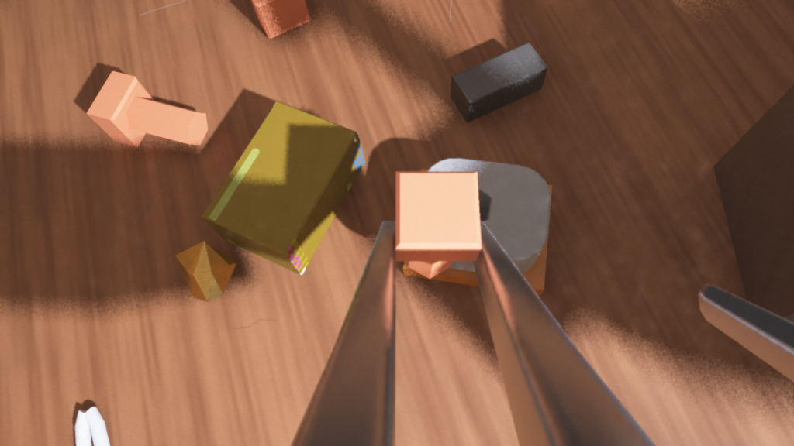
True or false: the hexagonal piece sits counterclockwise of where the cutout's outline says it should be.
True.

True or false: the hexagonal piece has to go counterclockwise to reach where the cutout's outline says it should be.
False.

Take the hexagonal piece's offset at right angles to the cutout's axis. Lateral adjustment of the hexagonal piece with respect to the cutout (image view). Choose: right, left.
Right

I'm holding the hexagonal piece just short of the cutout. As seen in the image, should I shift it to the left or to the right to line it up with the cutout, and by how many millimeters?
To the right, 11 mm

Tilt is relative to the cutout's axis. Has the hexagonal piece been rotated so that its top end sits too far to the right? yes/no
yes

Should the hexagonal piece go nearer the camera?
No
